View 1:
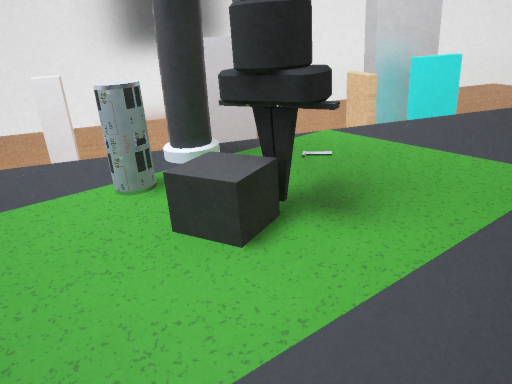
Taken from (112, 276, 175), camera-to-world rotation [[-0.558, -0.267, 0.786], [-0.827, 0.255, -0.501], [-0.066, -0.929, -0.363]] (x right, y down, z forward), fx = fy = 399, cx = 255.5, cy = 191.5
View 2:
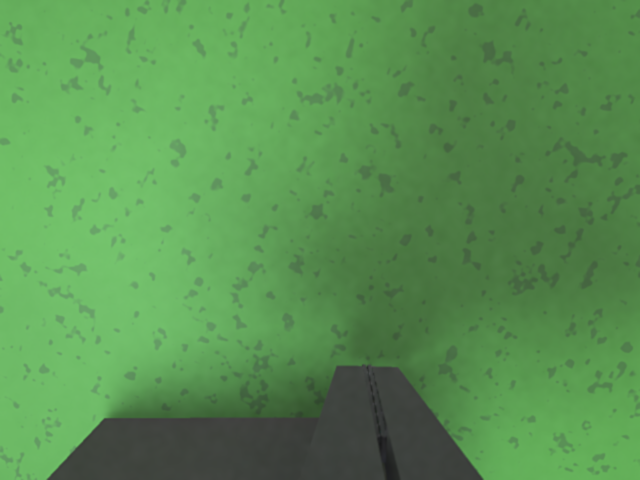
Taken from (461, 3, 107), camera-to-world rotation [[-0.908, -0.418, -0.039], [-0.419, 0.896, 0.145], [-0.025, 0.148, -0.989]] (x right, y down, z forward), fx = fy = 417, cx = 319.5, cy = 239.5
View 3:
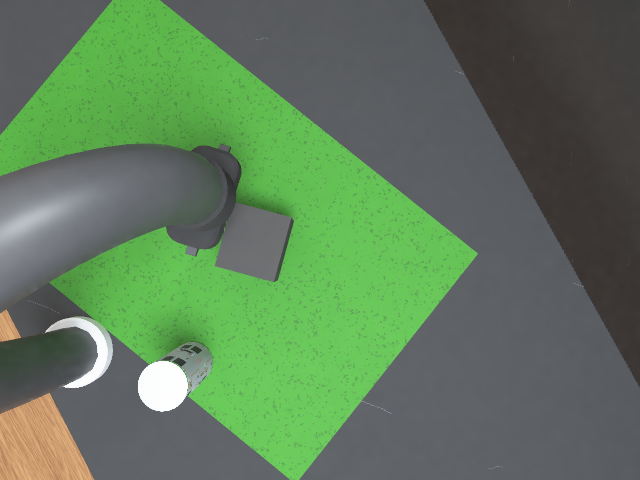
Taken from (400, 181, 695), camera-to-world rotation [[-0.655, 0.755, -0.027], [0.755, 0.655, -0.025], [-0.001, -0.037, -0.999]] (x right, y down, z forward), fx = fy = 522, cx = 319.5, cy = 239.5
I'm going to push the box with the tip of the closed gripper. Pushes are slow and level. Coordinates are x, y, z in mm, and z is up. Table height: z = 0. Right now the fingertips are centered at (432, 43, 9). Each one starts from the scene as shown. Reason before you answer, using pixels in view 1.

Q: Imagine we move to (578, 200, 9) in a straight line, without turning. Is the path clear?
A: Path of the gripper's tip: (279, 200) to (95, 200)
Height above the table: 9 mm to 9 mm
After 31 mm, a finger hits the box at (256, 155).
Answer: No

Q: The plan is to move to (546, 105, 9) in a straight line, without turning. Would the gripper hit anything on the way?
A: Path of the gripper's tip: (279, 200) to (182, 187)
Height above the table: 9 mm to 9 mm
After 115 mm, the body of the gripper hits the can at (137, 103).
Answer: Yes.
